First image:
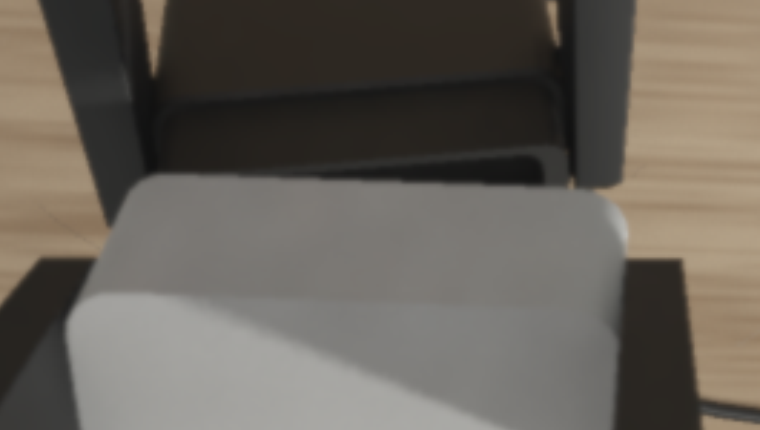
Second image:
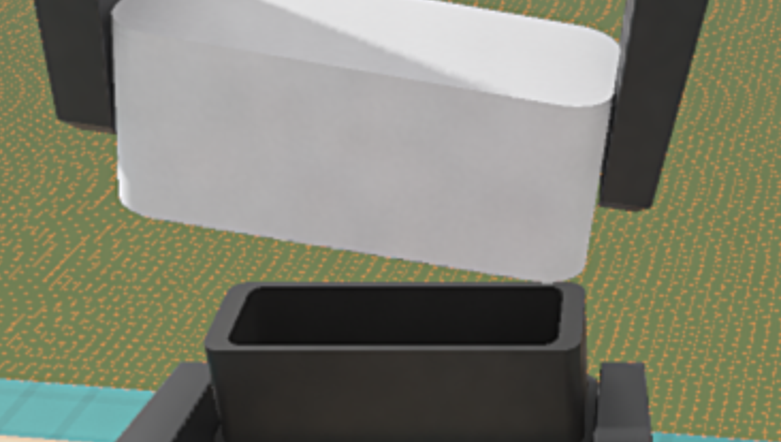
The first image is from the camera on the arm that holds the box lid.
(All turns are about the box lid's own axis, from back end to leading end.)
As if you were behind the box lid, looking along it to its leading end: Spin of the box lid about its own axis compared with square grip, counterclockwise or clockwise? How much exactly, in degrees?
clockwise, 2°

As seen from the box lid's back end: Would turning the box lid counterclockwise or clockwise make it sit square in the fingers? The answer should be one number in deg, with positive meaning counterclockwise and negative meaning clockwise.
+2

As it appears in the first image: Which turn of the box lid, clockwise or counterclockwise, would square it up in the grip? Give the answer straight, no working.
counterclockwise

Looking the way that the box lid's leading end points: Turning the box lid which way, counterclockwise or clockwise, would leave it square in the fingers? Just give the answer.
counterclockwise
